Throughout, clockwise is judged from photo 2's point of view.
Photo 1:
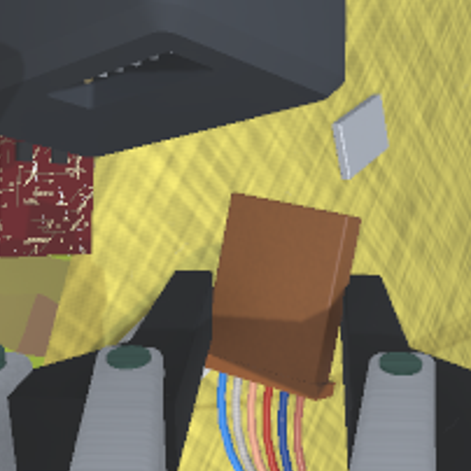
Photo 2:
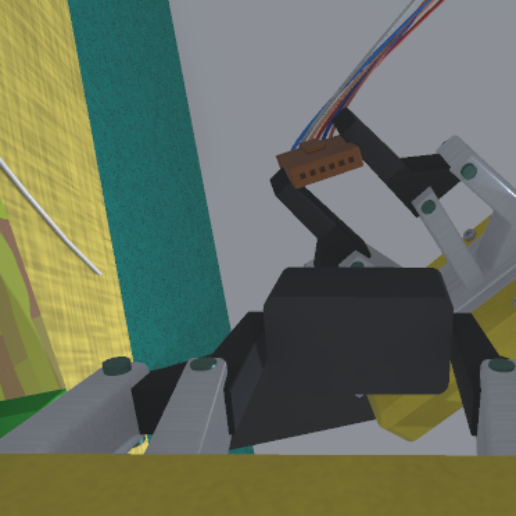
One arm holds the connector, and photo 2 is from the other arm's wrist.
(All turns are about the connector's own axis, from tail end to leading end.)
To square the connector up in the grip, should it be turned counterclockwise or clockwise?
counterclockwise
